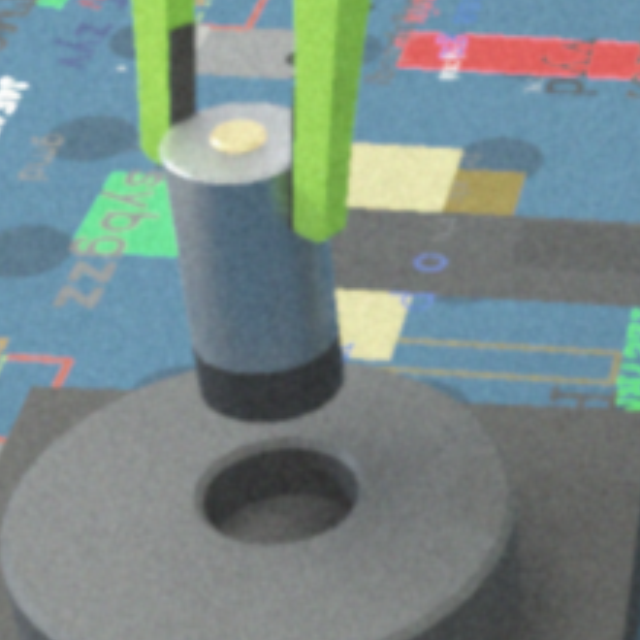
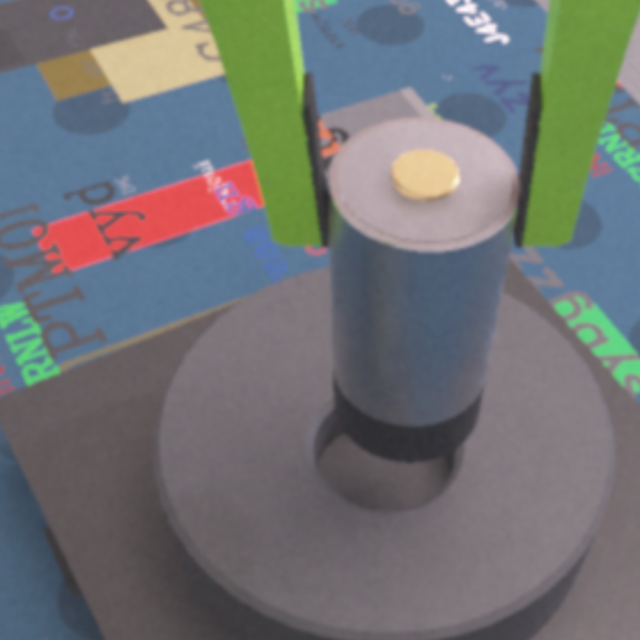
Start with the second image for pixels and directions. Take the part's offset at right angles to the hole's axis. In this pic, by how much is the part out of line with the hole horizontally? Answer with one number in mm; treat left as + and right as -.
-3.6 mm
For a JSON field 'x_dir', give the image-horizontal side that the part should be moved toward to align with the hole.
left
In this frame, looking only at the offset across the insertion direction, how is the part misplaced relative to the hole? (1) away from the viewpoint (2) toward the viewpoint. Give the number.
2
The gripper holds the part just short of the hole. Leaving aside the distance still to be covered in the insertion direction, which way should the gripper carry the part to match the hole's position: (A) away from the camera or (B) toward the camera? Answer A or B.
A
